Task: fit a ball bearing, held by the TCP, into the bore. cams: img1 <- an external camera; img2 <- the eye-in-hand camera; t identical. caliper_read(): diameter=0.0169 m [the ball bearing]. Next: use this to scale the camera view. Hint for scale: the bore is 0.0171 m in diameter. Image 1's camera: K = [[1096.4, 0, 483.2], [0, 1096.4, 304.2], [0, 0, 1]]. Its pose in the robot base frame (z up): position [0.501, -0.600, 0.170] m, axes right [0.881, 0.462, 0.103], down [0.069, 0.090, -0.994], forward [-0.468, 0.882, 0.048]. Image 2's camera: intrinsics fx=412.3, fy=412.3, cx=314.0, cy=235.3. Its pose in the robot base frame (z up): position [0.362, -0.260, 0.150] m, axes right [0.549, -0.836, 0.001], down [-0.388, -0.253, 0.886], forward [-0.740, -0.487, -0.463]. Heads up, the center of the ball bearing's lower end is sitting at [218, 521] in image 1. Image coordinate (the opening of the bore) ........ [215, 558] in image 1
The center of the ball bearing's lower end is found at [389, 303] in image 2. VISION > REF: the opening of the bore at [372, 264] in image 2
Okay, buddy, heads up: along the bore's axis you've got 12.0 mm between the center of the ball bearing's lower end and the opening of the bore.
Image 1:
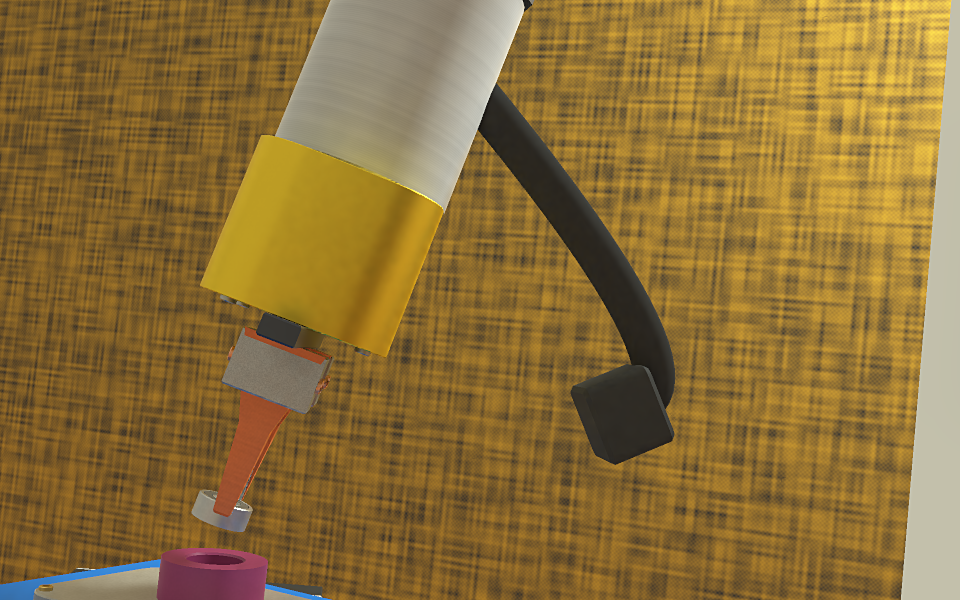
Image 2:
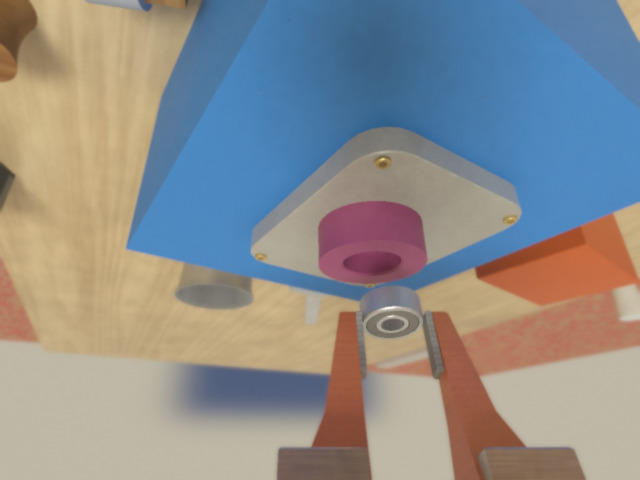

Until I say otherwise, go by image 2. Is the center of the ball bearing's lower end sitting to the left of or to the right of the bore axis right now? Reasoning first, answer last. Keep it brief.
Leading end at [389, 303], bore at [372, 264]
Gap along the axis ≈ 12.0 mm
Pushed straight in, it lands at [385, 264]
Its miss has a component of 13.8 px right
Scale that way ≈ 3.42 px/mm
Offset = 13.8 / 3.42 = 4.0 mm
So: Right
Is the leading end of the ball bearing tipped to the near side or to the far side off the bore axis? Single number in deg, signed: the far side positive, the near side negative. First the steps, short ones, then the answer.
Leading end at [389, 303]
10 mm back along its center line: [394, 335]
If it were straight, that would be at [392, 338]
The difference has a component of 2.4 px to the near side
At about 0.9 px/mm, that's 2.4 / 0.9 = 2.7 mm
Its rear end leans asin(2.7 / 10) = 16° that way, so its leading end points to the far side
So: 16
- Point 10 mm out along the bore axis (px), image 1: [218, 525]
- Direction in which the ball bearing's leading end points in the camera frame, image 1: [-0.36, 0.93, -0.07]
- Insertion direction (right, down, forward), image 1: [-0.10, 0.99, -0.05]
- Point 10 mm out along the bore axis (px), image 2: [374, 296]
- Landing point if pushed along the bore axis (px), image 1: [213, 561]
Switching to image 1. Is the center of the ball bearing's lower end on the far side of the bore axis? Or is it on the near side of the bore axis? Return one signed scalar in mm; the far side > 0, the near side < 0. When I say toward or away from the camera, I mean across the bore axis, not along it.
-4.1
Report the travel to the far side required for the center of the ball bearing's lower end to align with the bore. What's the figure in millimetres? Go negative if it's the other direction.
4.1
